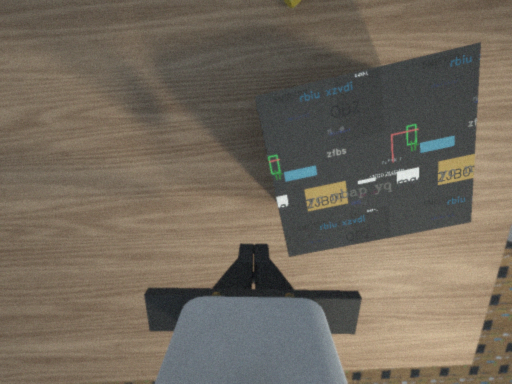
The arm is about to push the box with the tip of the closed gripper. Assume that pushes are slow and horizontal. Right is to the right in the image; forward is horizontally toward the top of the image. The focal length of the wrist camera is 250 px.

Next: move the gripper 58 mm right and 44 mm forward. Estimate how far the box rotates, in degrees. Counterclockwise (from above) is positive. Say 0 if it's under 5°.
16
